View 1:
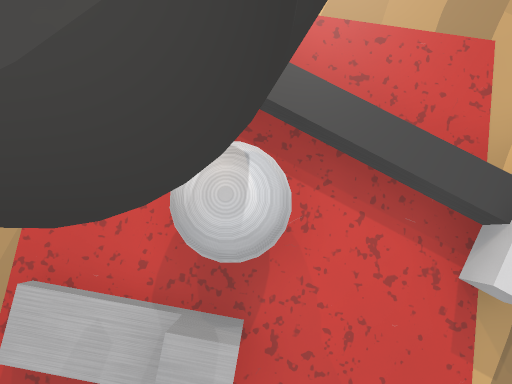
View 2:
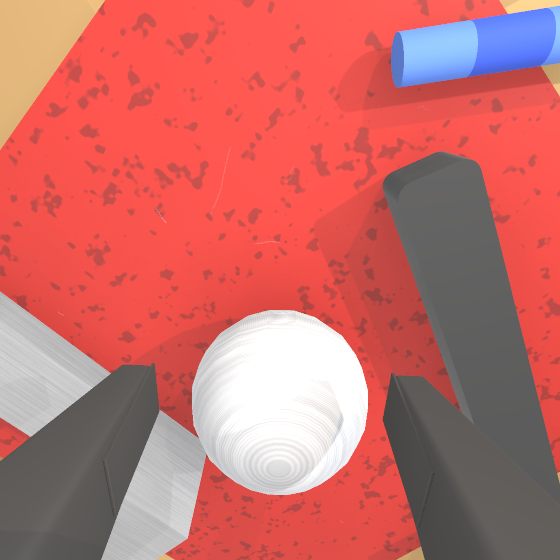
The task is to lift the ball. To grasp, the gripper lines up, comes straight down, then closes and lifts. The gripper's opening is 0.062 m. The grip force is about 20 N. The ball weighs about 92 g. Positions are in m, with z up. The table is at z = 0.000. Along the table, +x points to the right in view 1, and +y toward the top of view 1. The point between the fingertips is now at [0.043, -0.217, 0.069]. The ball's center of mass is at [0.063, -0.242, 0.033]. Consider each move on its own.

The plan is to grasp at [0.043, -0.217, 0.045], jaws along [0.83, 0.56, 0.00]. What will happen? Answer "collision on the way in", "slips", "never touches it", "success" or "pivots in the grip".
slips

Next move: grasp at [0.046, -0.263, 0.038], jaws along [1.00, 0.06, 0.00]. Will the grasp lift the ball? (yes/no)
no

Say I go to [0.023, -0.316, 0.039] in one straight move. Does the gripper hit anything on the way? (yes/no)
yes

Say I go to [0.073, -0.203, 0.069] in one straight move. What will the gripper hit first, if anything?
Nothing

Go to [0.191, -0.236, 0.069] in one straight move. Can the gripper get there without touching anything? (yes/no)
yes
